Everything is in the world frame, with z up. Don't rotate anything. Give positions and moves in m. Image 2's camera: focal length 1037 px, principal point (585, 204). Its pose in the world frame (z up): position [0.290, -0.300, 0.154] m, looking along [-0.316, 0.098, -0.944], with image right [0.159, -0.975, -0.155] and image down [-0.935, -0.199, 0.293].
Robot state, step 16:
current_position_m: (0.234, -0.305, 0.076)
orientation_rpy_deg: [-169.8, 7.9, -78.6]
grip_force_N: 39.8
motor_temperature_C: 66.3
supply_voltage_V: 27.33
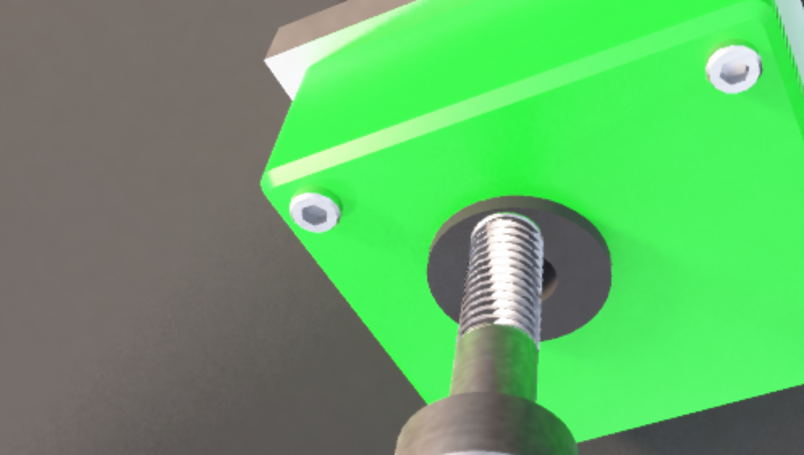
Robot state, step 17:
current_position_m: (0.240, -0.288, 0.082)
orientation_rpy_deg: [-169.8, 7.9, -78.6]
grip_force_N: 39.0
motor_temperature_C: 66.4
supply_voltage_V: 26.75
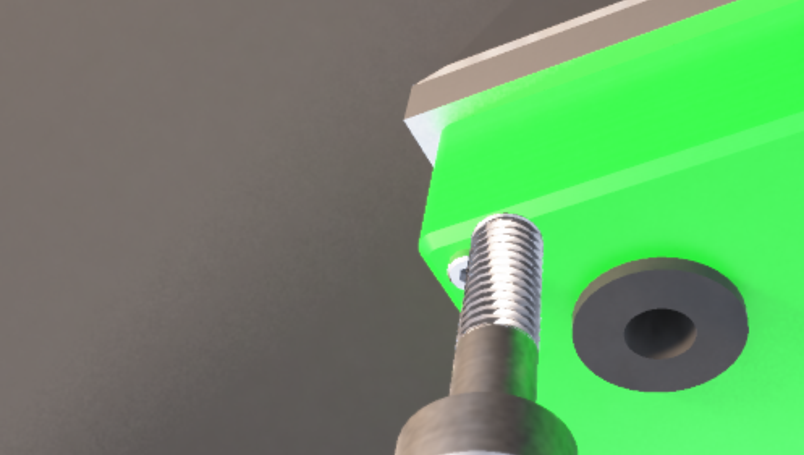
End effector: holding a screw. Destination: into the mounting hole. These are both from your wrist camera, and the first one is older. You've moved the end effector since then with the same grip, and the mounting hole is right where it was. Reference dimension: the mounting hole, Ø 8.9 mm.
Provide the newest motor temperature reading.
66.4 C
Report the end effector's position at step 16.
(0.234, -0.305, 0.076)
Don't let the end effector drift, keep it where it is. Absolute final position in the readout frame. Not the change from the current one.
(0.240, -0.288, 0.082)
